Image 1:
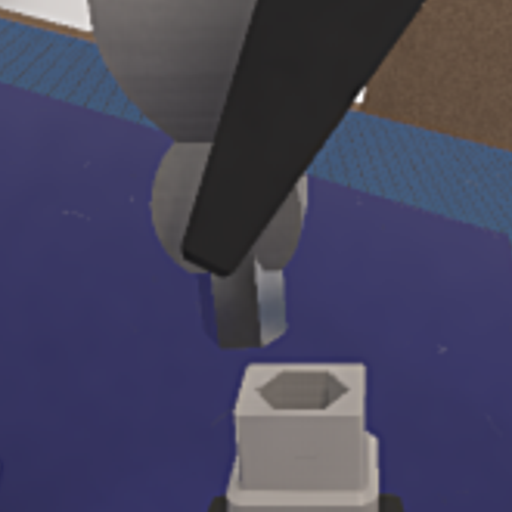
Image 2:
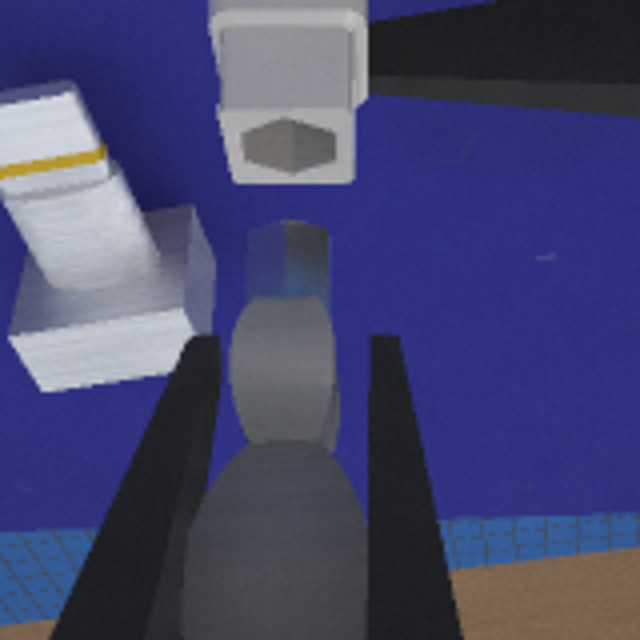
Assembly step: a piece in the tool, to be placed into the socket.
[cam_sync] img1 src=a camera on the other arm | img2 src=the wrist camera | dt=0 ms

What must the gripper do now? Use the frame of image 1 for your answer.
Shift the piece 5.8 mm right and 0.9 mm toward the camera. Then slide it straight in.
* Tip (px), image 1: (245, 333)
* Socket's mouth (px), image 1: (302, 388)
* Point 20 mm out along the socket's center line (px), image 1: (294, 211)
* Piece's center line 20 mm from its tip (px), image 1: (228, 145)
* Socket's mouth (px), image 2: (289, 148)
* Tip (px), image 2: (289, 238)
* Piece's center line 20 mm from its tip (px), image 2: (287, 444)
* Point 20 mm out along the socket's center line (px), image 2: (282, 346)
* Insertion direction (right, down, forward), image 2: [-0.01, -0.85, 0.52]
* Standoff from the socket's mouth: 6.6 mm
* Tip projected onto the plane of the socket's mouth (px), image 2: (291, 179)
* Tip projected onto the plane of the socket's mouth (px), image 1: (249, 388)
